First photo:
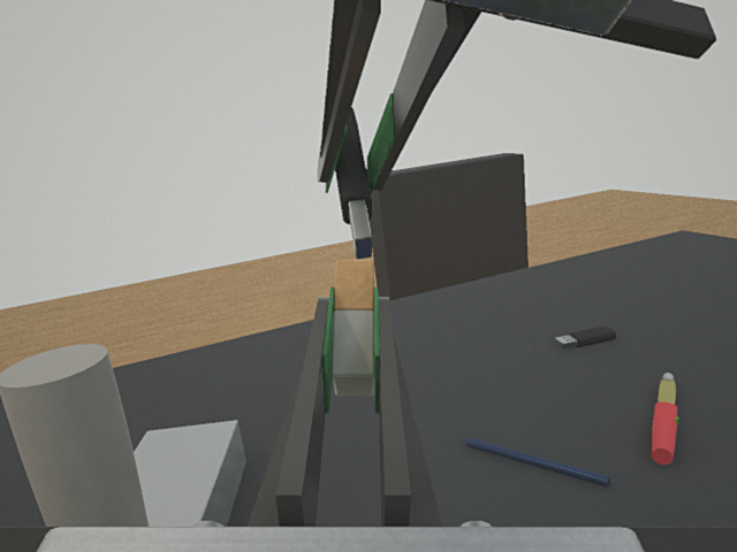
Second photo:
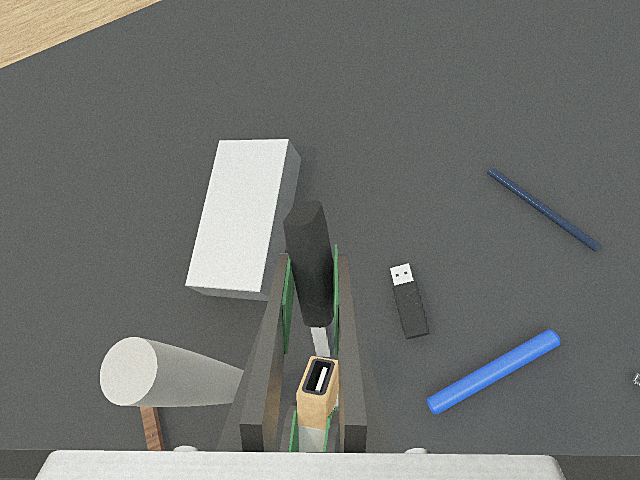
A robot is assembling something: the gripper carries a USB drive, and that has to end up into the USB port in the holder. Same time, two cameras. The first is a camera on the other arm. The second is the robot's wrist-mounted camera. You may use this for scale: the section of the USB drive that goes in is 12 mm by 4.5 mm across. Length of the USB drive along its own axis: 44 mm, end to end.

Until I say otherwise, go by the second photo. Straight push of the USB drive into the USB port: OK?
No. Swing the USB drive's tail end 9.0 degrees right, pivoting on its tip. Move the USB drive 3.0 mm left and 3.4 mm toward the camera. Then guide it straight in.
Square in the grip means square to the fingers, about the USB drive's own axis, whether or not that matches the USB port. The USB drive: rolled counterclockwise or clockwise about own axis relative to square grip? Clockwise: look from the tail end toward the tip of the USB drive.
clockwise
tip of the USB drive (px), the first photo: [363, 248]
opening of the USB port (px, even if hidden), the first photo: [355, 275]
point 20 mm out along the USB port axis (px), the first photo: [356, 209]
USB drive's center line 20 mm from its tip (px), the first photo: [353, 187]
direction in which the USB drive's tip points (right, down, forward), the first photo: [0.15, 0.90, -0.42]
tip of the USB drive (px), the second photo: [328, 343]
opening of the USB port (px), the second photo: [318, 376]
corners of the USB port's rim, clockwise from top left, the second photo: [315, 360], [331, 363], [321, 392], [305, 389]
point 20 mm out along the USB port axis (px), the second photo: [318, 324]
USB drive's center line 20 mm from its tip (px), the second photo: [317, 289]
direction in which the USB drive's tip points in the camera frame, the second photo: [0.16, 0.86, 0.48]
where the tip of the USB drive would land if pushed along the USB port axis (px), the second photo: [328, 368]
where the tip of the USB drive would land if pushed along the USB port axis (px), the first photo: [363, 282]
